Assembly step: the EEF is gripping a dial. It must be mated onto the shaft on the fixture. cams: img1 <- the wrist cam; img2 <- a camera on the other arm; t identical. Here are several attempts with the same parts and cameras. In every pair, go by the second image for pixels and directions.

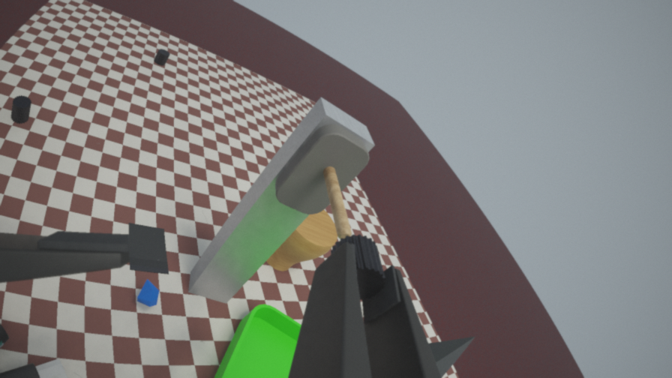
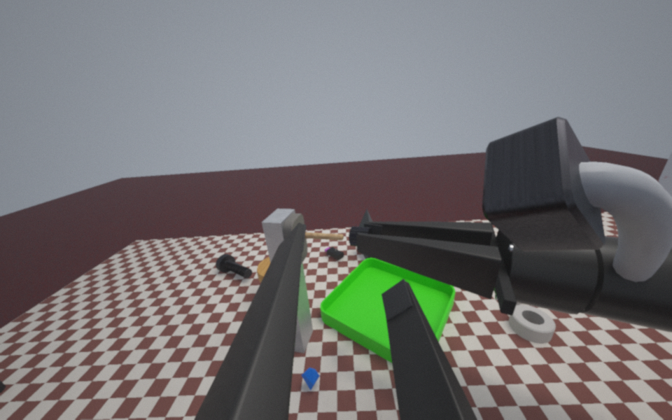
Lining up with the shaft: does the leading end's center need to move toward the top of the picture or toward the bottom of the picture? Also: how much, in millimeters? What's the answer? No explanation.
1.7 mm down
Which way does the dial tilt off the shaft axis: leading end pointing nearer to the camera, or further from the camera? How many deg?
9° further
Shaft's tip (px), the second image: (343, 237)

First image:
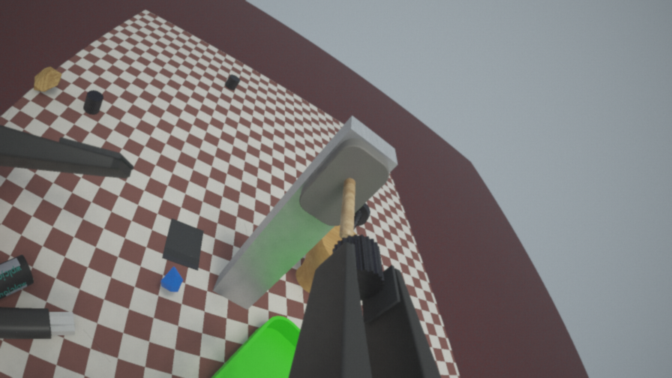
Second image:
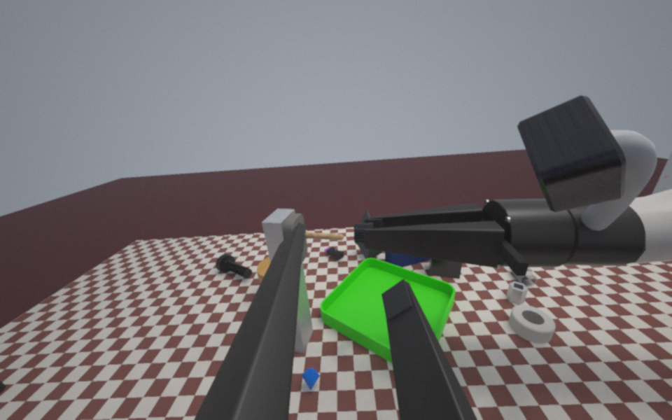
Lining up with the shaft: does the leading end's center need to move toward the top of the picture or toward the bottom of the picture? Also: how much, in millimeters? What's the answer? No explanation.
4.4 mm down
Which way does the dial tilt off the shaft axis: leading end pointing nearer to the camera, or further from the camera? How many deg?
5° nearer
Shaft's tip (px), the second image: (343, 237)

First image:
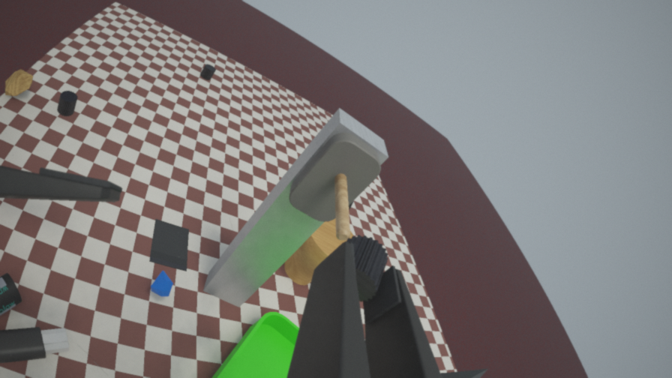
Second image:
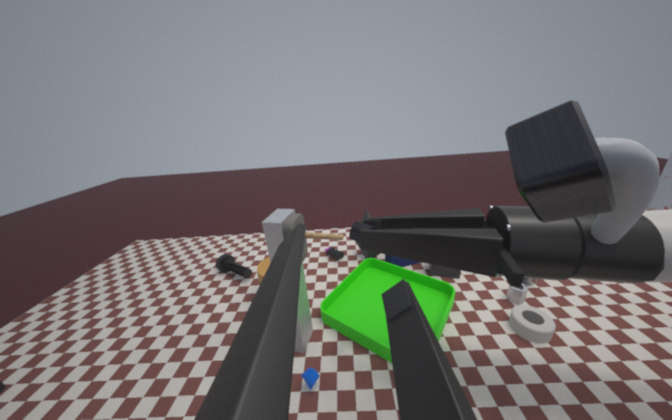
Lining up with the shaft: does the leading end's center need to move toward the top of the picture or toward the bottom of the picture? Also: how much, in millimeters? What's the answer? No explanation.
7.0 mm down
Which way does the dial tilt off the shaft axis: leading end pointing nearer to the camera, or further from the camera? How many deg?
11° further
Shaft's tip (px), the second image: (343, 237)

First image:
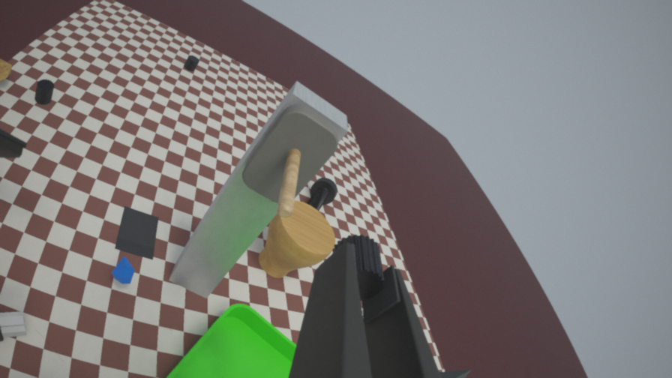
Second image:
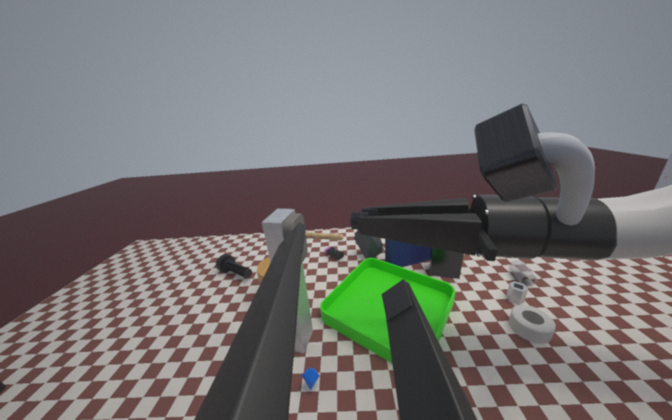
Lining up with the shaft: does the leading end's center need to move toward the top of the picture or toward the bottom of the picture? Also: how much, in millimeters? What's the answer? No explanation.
16.1 mm down
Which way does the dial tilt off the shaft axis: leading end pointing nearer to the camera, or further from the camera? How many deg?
0°
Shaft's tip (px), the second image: (343, 237)
